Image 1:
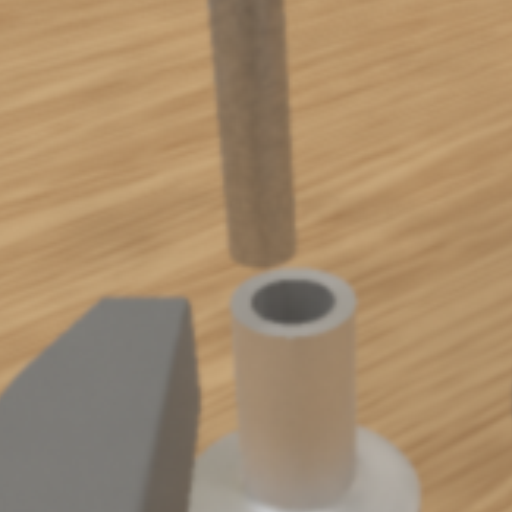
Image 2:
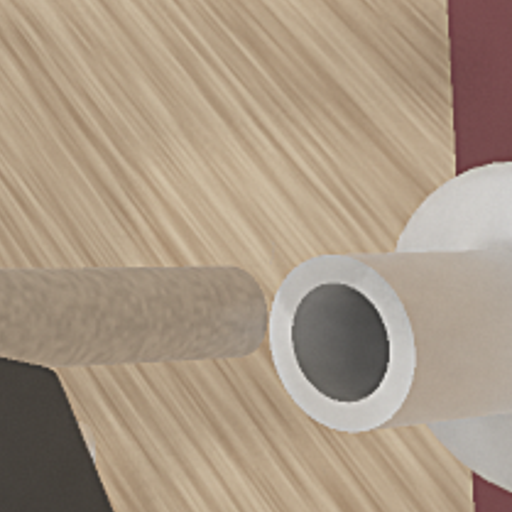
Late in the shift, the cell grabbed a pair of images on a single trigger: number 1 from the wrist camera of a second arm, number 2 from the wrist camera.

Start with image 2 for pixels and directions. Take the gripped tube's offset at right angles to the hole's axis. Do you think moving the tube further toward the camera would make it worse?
No
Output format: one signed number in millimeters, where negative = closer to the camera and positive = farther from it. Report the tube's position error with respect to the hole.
4
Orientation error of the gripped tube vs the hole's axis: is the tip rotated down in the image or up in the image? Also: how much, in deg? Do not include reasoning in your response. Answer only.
Down, 1°
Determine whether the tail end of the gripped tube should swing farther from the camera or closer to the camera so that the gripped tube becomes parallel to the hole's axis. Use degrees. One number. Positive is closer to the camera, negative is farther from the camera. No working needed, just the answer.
2
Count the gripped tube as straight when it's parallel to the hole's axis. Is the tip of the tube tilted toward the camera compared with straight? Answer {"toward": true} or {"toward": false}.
{"toward": true}
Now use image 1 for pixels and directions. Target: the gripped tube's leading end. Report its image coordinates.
x=263, y=249
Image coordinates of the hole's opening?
x=293, y=301
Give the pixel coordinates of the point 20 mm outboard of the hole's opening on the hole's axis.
x=288, y=175
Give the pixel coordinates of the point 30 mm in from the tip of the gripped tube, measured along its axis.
x=248, y=40
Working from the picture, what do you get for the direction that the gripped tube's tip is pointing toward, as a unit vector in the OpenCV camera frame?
[0.01, 0.82, 0.57]
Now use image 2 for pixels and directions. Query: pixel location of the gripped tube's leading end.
x=232, y=311
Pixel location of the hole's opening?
x=339, y=342
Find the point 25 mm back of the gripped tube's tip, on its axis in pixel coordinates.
x=55, y=317
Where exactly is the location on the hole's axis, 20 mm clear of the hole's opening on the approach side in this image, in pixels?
x=213, y=351
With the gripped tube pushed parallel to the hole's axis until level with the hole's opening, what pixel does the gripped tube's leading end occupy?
x=300, y=307
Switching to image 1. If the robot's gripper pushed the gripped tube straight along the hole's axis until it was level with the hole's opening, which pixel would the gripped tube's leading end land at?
x=266, y=318
